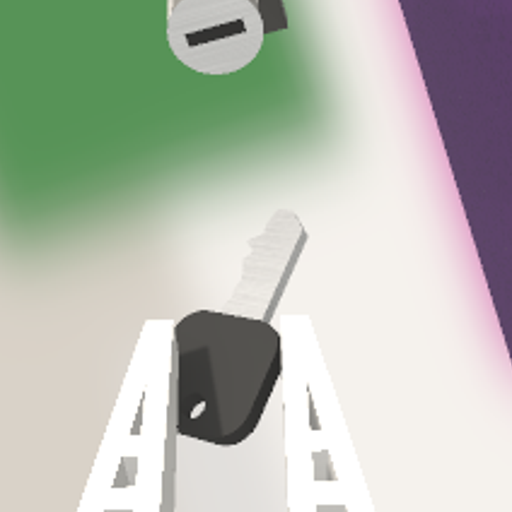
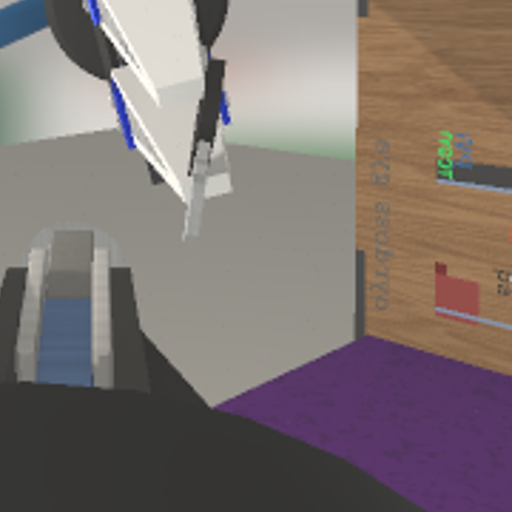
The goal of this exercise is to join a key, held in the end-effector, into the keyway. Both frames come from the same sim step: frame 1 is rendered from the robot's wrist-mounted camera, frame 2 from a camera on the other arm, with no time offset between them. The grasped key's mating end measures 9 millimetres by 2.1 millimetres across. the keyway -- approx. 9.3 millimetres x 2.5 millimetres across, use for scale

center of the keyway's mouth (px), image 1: [215, 33]
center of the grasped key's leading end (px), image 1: [288, 213]
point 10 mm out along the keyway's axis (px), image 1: [215, 71]
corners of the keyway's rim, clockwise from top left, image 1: [184, 34], [242, 18], [246, 31], [189, 47]
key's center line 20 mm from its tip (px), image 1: [236, 325]
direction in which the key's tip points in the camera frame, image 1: [0.39, -0.87, 0.30]
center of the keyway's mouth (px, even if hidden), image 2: [73, 271]
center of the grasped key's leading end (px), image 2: [190, 240]
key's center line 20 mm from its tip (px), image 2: [202, 151]
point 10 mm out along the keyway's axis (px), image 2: [74, 242]
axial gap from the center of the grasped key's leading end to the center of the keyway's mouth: 23.3 mm
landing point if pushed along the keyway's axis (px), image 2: [207, 307]
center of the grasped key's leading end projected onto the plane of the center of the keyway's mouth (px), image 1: [280, 119]
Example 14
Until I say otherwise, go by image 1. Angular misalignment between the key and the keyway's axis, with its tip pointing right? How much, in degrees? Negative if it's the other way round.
+25
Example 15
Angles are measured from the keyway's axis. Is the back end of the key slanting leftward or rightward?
It slants leftward.
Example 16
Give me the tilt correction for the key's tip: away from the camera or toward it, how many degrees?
Away from the camera, 19°
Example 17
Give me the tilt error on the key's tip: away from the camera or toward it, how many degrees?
Toward the camera, 19°
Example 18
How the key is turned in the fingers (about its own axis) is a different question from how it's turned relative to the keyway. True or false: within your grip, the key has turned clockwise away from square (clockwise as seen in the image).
False
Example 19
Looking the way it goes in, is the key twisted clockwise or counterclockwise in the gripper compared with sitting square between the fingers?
It's twisted counterclockwise in the gripper.
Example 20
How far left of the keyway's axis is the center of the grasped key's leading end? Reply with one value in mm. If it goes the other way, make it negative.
-10.0
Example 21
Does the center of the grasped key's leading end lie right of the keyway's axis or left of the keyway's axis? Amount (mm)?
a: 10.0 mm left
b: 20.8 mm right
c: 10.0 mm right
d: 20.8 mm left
c
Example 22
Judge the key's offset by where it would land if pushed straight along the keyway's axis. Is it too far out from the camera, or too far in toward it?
Too far out from the camera, 17.0 mm.
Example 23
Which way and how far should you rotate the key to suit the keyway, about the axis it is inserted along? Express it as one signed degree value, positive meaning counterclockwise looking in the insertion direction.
-8°
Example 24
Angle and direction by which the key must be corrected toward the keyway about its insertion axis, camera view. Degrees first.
8° clockwise
